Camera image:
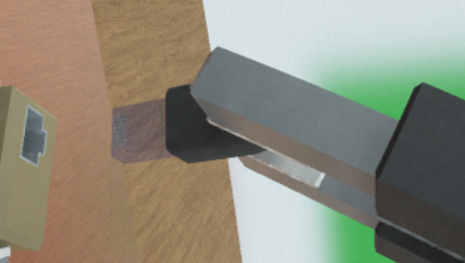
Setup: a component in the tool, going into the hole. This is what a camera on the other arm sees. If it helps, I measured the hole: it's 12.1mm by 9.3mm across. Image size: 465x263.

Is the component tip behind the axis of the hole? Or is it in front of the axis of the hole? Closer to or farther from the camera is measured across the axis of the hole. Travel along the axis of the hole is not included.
Behind
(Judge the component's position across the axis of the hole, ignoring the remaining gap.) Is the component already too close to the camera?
No
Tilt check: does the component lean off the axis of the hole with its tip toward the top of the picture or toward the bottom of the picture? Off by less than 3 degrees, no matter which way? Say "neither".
Down
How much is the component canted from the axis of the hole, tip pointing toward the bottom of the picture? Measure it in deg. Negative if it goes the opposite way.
6
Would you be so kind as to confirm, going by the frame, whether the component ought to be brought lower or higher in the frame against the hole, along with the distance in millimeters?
Higher, 1.3 mm
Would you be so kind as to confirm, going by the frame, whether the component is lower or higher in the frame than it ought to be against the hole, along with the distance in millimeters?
Lower, 1.3 mm
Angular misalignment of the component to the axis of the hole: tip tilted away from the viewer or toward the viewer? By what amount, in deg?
Away, 7 degrees
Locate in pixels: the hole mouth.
[32, 136]
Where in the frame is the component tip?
[118, 136]
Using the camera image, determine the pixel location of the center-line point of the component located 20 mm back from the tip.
[198, 123]
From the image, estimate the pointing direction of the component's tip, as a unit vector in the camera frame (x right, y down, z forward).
[-0.89, 0.13, 0.45]
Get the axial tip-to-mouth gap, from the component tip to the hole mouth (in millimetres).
21.0 mm
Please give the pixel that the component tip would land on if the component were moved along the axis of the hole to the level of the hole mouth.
[40, 140]
